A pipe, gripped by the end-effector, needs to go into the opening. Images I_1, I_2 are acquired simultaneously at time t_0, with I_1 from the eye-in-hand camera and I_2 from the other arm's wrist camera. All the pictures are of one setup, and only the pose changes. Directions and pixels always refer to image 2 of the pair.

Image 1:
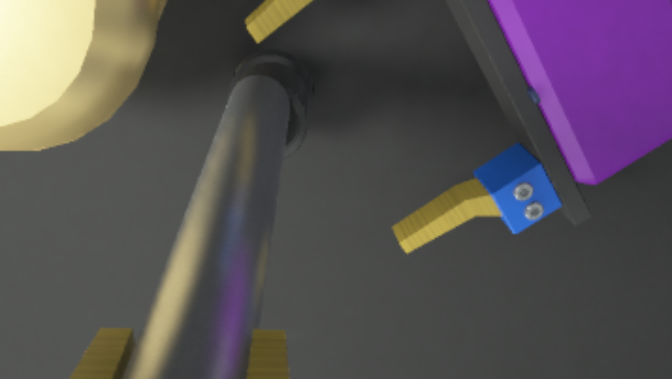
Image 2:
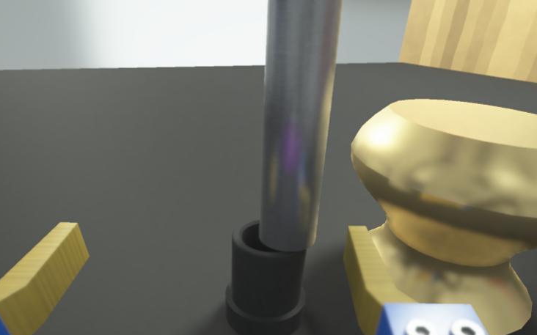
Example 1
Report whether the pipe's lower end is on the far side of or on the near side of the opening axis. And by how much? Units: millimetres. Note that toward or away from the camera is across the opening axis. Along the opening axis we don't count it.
1.1 mm to the near side

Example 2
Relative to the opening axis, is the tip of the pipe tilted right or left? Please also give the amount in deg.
1° right

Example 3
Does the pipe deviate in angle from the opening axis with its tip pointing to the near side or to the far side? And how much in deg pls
2° to the near side
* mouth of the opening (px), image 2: (270, 234)

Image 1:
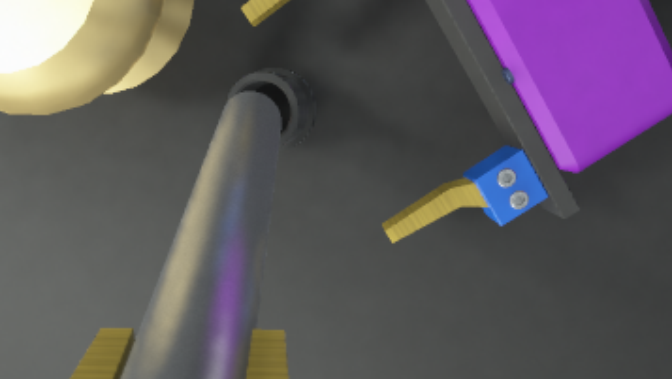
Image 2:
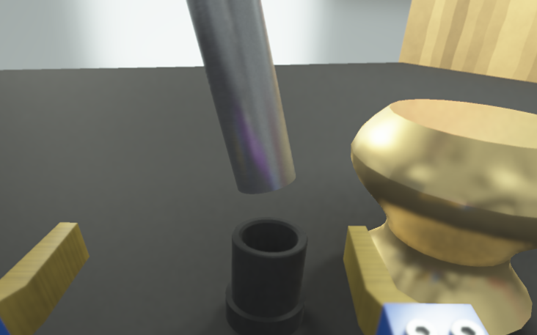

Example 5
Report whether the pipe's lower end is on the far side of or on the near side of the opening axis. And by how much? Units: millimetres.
1.4 mm to the far side

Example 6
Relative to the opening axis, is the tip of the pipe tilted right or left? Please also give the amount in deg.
16° right

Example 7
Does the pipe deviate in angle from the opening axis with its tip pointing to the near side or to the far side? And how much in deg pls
3° to the near side
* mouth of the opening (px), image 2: (270, 234)

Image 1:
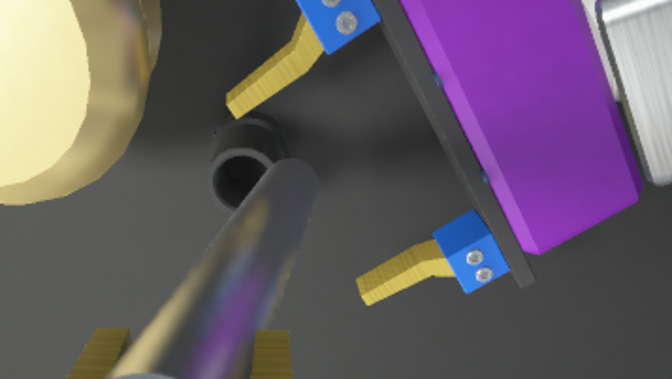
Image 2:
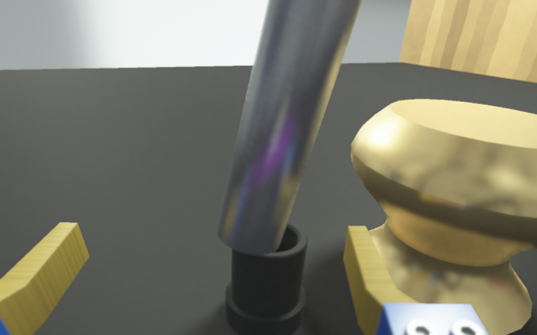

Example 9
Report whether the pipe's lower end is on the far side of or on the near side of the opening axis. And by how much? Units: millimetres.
14.5 mm to the near side

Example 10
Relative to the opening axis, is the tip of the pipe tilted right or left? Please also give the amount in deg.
11° left

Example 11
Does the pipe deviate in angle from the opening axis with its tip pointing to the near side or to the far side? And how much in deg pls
1° to the far side
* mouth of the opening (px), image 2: (270, 234)
